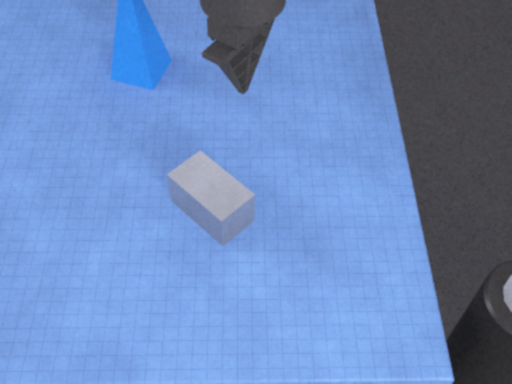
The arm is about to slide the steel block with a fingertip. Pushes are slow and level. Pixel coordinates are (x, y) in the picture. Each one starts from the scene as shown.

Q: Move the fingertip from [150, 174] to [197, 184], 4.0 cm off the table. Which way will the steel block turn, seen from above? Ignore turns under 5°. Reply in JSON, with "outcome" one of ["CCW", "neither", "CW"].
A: {"outcome": "neither"}

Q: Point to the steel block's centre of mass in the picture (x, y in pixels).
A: [211, 197]

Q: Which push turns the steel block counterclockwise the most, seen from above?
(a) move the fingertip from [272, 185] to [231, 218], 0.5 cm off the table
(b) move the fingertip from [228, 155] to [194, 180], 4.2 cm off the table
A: (b)
